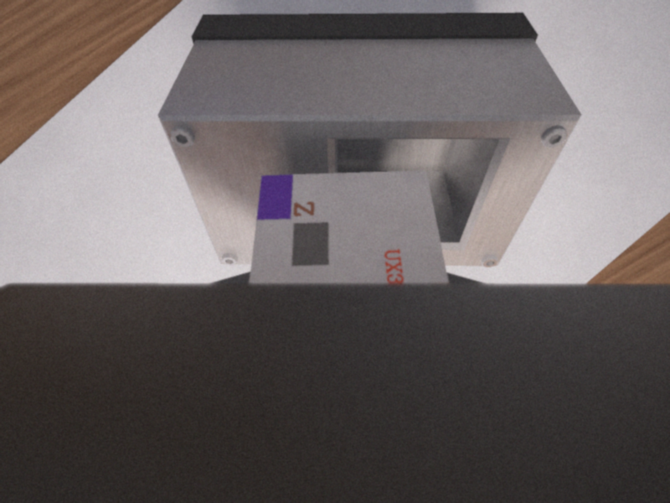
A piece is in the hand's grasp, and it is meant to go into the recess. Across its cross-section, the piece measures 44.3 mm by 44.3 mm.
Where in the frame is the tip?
(344, 222)

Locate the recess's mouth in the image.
(406, 202)

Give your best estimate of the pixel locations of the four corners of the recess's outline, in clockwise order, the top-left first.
(334, 143), (501, 143), (460, 246), (336, 246)

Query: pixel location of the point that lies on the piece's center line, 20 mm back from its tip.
(346, 277)

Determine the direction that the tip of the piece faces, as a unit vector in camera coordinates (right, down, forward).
[-0.02, -0.84, 0.54]

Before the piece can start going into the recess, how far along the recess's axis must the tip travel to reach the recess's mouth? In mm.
8 mm

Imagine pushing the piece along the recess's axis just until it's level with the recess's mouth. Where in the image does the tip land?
(344, 204)

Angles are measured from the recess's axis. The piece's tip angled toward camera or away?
toward

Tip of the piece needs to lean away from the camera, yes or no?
Yes

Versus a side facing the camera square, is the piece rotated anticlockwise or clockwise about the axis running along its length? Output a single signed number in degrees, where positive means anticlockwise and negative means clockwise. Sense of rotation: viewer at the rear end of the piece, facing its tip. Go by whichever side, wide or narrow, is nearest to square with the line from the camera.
-1

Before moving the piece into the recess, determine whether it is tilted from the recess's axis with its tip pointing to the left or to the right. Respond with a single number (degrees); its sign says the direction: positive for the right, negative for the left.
-1

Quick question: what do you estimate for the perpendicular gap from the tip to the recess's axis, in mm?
20 mm

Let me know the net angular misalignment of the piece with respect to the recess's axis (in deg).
5°
